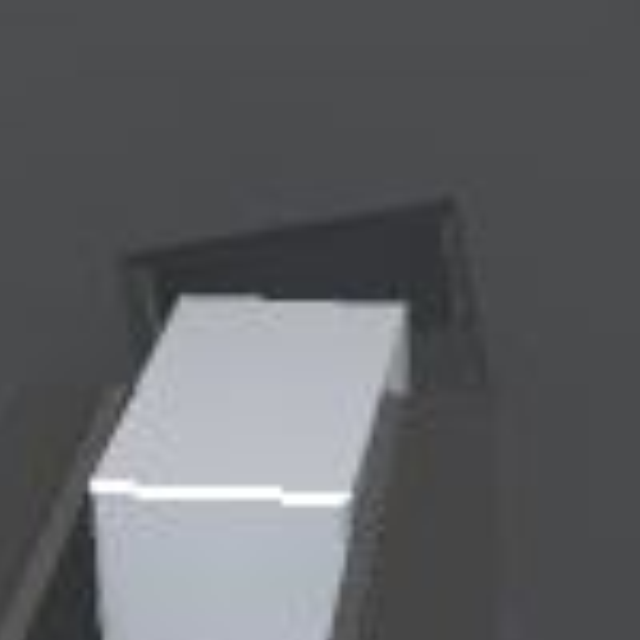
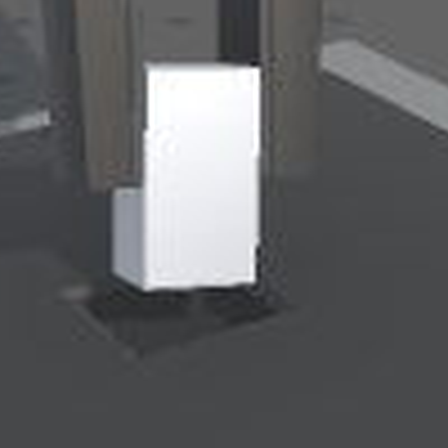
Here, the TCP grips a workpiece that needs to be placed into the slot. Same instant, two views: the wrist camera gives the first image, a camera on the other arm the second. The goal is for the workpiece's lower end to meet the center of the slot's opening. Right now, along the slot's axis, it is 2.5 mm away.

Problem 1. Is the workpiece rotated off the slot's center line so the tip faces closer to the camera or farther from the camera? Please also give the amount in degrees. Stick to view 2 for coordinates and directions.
Closer, 18 deg
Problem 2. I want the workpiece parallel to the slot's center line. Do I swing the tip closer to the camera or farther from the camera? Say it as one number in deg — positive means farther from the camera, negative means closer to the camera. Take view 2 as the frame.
18
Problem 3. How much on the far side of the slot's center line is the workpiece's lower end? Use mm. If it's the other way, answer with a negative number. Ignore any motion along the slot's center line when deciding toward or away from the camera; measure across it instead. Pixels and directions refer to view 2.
0.4
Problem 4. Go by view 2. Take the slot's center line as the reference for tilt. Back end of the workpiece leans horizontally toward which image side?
Right
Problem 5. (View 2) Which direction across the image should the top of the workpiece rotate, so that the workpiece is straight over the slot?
Left
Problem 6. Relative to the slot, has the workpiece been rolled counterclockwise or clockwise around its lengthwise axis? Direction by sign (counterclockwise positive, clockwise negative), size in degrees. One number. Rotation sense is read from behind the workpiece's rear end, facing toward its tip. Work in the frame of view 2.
-10
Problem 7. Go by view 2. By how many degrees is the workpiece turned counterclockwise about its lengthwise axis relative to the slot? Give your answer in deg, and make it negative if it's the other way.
-10
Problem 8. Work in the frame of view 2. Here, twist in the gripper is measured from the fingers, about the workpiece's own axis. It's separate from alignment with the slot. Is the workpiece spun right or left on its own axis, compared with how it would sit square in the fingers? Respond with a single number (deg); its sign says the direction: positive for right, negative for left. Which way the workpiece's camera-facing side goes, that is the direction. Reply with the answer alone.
0
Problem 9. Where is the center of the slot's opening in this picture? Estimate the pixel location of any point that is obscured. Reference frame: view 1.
(313, 369)
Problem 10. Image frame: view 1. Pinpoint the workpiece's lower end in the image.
(297, 376)
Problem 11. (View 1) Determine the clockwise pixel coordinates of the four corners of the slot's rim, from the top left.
(137, 270), (442, 218), (485, 466), (186, 520)
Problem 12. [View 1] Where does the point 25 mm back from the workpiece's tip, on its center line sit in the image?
(228, 565)
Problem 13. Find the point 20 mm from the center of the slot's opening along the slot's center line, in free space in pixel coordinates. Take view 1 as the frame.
(309, 423)
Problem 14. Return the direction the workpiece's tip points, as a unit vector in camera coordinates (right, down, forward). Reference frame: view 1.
[0.03, -0.43, 0.90]
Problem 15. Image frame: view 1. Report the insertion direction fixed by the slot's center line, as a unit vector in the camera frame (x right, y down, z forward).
[-0.11, -0.16, 0.98]
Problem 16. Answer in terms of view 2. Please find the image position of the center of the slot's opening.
(176, 299)
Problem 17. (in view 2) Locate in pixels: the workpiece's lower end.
(183, 280)
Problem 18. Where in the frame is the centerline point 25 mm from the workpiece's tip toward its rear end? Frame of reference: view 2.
(187, 78)
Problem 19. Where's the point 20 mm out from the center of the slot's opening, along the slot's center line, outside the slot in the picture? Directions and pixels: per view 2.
(174, 153)
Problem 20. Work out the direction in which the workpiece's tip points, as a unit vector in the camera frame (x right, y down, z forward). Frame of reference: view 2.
[-0.01, 0.99, 0.17]
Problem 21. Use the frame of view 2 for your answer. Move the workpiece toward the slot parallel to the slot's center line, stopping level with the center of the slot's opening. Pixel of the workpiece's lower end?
(184, 297)
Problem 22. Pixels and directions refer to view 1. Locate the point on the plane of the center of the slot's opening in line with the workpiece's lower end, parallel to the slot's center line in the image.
(297, 370)
